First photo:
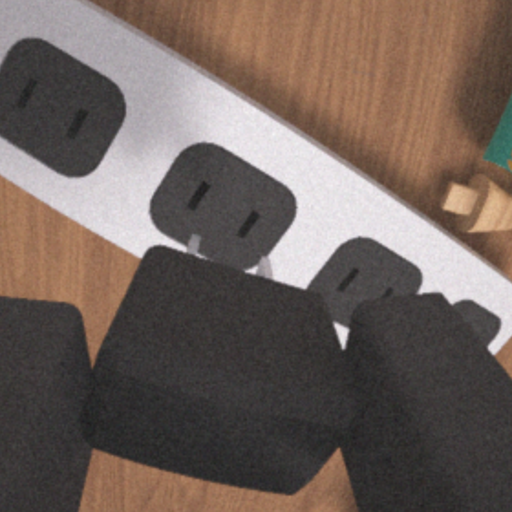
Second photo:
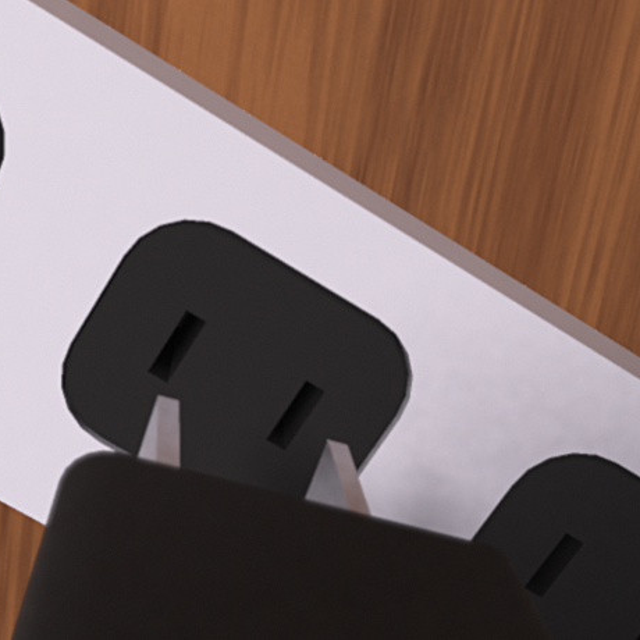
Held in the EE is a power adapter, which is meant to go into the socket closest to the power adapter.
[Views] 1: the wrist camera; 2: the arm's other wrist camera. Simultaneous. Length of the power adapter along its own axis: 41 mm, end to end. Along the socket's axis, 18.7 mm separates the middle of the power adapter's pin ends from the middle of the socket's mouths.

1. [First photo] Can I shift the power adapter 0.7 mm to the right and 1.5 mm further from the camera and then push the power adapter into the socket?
Not yet. That move goes the wrong way. Swing the power adapter's rear end 4 deg to the right and 4 deg further from the camera, pivoting on its tip. Twist it 14 deg clockwise, as seen from its rear end. Shift the power adapter 0.7 mm to the right and 1.5 mm nearer to the camera. Then slide it straight in.
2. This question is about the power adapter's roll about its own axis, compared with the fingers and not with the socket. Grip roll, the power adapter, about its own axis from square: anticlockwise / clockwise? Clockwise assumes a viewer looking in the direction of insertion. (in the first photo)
Clockwise
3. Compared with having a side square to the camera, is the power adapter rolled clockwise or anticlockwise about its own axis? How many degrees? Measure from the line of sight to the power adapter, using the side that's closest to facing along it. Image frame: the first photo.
Clockwise, 17 deg
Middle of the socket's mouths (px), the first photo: [223, 210]
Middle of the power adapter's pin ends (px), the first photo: [225, 261]
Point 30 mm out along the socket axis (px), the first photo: [233, 289]
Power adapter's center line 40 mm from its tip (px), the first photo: [215, 439]
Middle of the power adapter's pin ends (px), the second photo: [240, 455]
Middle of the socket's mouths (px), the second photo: [236, 381]
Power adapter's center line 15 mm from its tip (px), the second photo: [256, 585]
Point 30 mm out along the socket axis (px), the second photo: [230, 559]
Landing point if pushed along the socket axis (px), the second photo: [242, 365]
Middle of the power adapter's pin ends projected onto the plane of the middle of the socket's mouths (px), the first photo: [221, 217]
